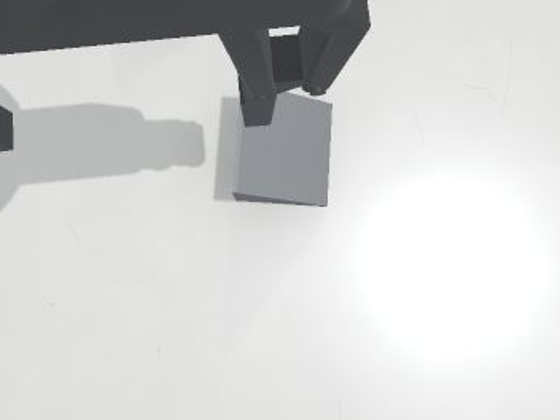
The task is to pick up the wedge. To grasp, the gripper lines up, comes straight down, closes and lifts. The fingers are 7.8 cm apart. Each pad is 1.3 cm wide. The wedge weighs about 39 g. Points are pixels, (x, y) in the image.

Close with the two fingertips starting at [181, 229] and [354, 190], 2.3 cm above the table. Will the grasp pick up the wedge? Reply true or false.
false
